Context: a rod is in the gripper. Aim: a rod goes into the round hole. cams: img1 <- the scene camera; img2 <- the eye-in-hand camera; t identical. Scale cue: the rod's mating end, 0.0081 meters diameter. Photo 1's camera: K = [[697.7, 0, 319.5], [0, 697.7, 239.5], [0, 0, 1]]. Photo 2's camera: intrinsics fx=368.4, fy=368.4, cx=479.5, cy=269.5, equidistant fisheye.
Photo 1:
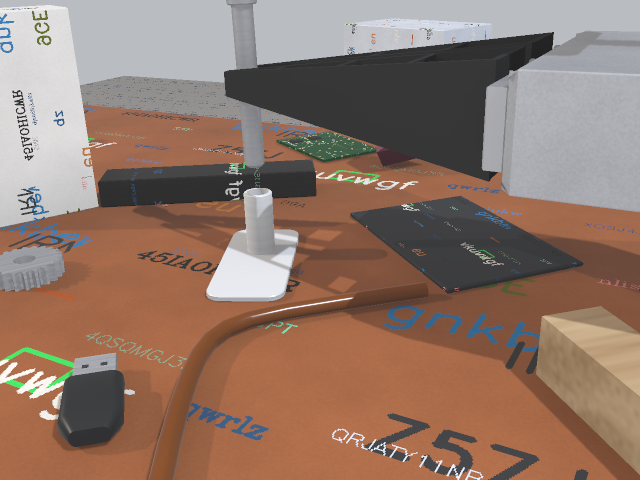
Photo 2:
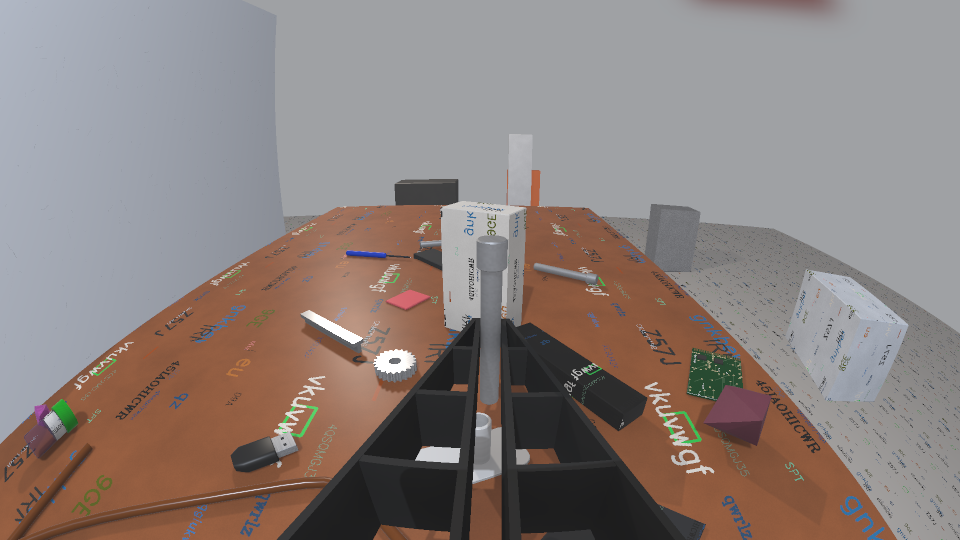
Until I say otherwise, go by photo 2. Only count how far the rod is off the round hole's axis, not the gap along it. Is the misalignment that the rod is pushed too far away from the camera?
Yes

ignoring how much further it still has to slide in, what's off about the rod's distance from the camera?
it's too far

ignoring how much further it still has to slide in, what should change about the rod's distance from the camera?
make it closer

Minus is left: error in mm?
4 mm

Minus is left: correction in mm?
-4 mm
